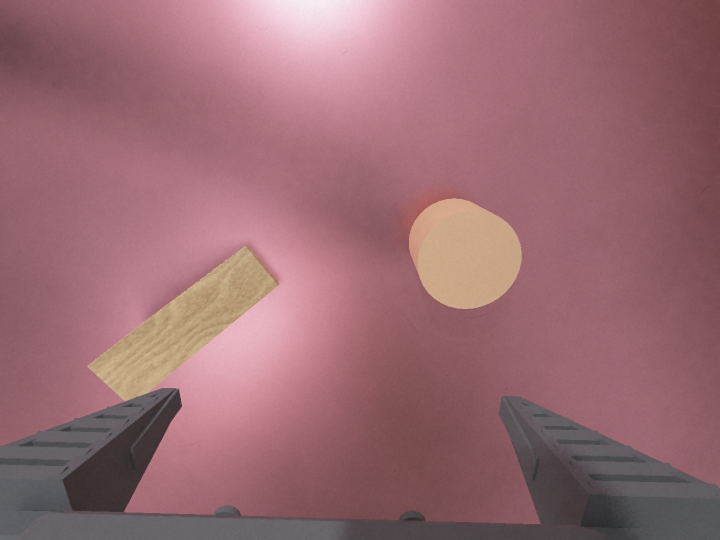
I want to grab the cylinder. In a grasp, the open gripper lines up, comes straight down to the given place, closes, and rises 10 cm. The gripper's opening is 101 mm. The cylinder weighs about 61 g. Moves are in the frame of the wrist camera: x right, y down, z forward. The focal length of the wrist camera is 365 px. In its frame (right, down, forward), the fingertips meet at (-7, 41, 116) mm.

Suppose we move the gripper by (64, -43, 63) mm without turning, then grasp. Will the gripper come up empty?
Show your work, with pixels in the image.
Open fingertips: (374, 264) and (581, 267)
Their height above the table: 29 mm
Way in: clear.
The fingers overlap it by 10 mm from their tips.
Width at the pads: 46 mm
Once gripped, the pads press on it about 5° from head-on.
Weight: about 61 g
Center of mass: (459, 250), 5 mm horizontally from the middle of where it's gripped
The pads can hold that.
Answer: No
